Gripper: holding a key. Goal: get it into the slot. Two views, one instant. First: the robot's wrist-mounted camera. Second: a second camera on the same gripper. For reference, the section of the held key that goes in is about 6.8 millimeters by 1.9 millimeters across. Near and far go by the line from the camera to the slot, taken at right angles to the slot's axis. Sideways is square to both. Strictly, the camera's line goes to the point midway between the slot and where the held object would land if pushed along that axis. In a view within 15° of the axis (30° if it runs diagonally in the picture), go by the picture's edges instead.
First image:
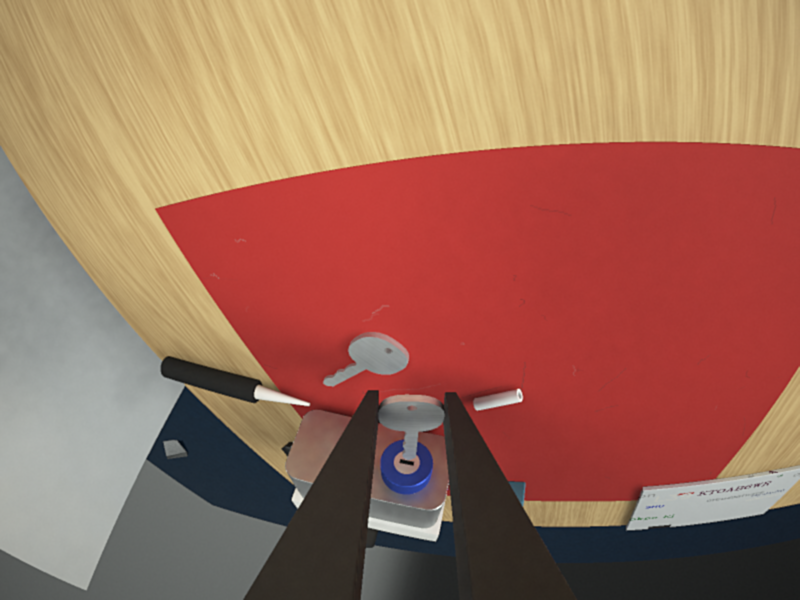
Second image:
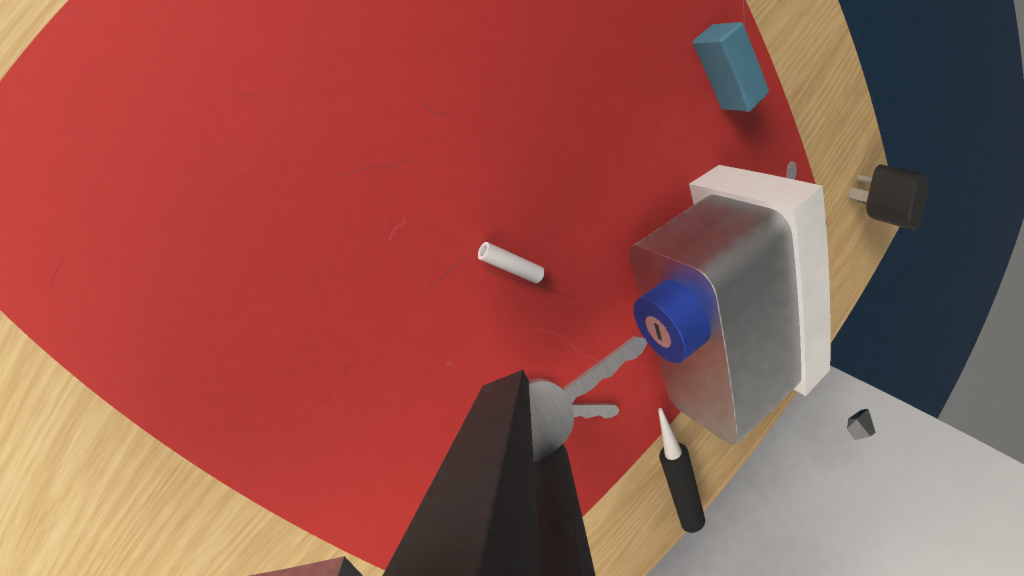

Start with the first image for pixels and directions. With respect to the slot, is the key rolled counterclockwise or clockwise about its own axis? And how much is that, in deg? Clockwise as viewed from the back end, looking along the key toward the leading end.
Counterclockwise, 11°
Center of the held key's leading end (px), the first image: (408, 458)
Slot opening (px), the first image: (406, 462)
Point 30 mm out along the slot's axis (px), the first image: (408, 437)
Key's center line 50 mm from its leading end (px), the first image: (411, 410)
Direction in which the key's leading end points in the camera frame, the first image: [-0.01, 0.68, 0.73]
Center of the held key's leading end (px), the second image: (644, 340)
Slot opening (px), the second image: (658, 331)
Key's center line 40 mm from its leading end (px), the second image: (551, 409)
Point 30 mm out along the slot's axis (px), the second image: (590, 381)
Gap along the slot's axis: 6.2 mm
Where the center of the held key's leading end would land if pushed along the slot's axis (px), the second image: (657, 330)
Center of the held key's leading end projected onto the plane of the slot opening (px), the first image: (408, 462)
